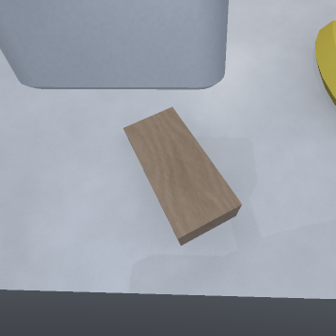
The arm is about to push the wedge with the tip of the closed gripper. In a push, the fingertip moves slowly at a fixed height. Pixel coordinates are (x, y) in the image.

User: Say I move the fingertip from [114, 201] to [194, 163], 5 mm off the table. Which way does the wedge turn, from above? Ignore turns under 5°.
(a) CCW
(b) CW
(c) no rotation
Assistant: b
